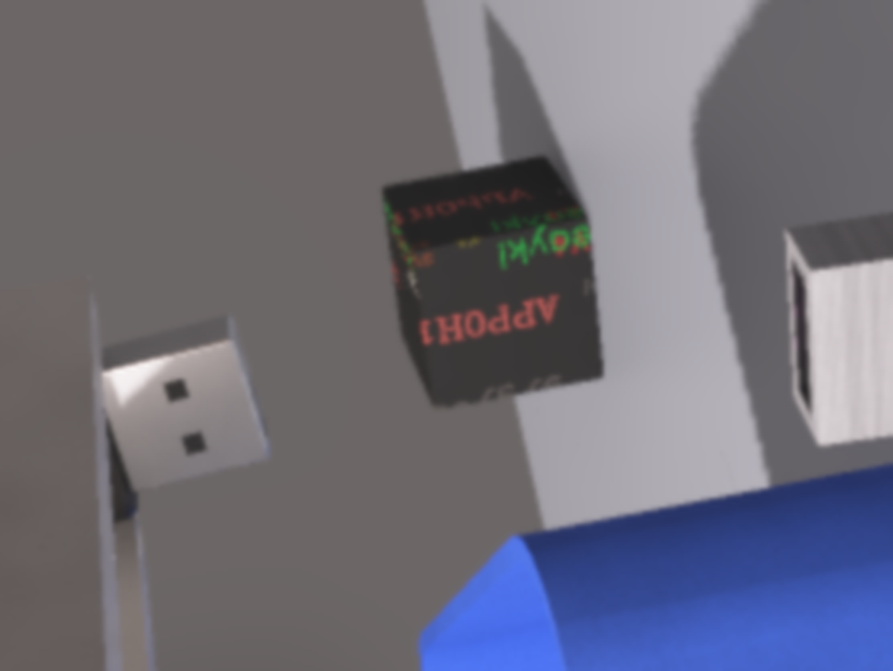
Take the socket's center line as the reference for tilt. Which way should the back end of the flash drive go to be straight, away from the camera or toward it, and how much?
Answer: Toward the camera, 4 degrees.
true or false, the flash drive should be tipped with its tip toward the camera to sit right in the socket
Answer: false
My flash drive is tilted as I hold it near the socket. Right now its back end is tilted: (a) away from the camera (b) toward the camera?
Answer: a
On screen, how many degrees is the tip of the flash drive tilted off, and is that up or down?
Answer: 6°, up
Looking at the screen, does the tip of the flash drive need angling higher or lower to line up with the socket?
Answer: Lower
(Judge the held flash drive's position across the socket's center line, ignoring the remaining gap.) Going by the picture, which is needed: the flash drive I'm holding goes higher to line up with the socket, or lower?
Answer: lower
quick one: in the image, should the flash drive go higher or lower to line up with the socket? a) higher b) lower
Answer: b
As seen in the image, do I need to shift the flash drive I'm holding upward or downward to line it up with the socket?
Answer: downward
